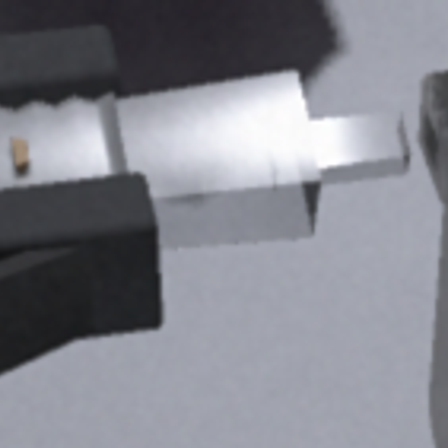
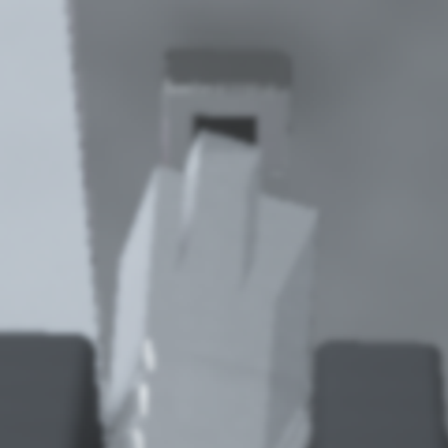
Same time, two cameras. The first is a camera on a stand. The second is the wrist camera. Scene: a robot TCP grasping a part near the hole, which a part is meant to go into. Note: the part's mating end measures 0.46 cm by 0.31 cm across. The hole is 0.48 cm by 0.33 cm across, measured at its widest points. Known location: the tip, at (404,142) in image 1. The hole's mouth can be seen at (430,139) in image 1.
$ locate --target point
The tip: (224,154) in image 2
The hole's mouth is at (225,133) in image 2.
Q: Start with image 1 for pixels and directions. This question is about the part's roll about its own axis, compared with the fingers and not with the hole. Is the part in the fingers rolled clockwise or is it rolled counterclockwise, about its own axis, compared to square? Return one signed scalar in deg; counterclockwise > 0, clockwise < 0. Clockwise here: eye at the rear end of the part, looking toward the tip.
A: -18
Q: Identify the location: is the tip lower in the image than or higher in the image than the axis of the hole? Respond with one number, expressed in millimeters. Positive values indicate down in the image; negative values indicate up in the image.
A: 0
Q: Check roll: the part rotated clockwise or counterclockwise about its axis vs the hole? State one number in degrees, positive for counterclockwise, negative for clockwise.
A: -18
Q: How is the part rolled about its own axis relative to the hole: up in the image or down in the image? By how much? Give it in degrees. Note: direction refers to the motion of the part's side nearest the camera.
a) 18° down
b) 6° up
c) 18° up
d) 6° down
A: a
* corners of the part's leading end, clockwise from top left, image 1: (400,110), (411,155), (407,174), (396,130)
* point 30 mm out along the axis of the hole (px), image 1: (94,180)
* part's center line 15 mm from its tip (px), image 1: (237,163)
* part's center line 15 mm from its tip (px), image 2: (213,300)
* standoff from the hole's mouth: 2 mm
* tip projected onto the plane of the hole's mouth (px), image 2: (226,133)
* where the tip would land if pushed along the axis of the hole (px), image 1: (431,139)
